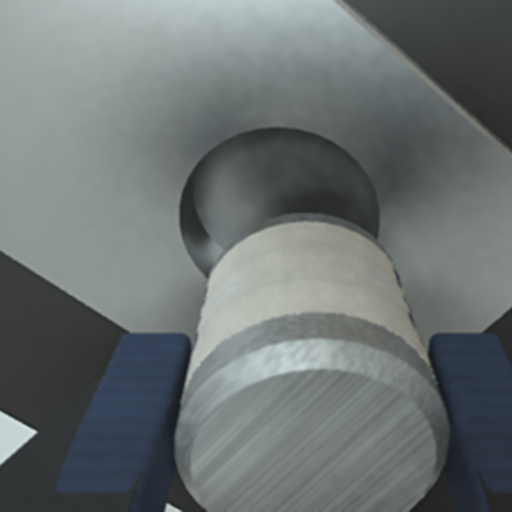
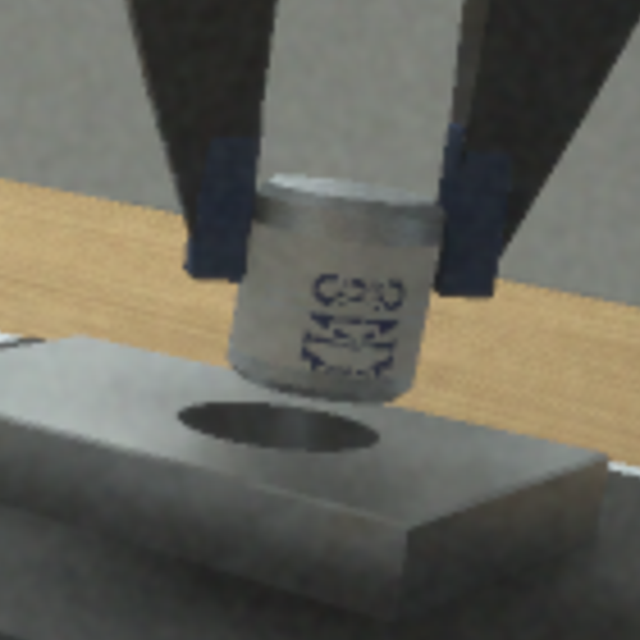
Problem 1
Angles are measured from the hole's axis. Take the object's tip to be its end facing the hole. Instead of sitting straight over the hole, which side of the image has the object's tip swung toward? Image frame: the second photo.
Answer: Left
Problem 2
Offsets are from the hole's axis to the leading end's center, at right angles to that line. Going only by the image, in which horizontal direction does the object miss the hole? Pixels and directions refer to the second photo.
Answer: Rightward
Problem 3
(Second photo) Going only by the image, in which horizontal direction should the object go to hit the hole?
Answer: Leftward
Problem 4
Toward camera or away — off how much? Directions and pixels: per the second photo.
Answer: 6.6 mm toward the camera.
